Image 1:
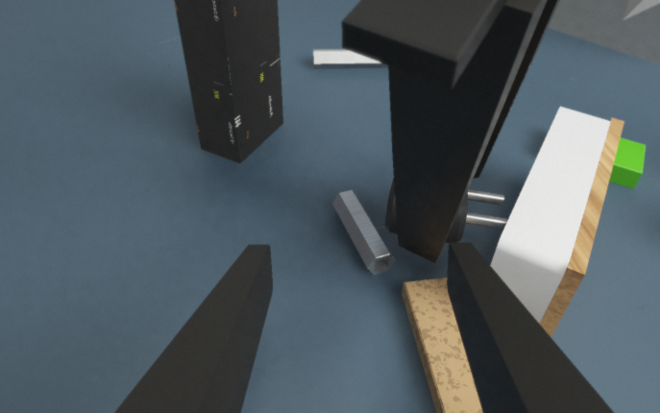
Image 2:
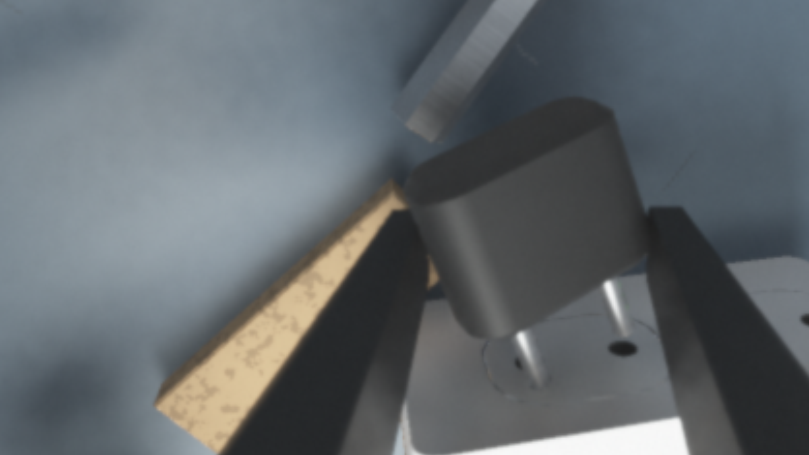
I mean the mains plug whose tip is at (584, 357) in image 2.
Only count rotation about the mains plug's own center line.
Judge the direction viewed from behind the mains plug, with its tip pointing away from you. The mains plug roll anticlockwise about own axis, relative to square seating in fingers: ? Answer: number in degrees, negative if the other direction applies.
27
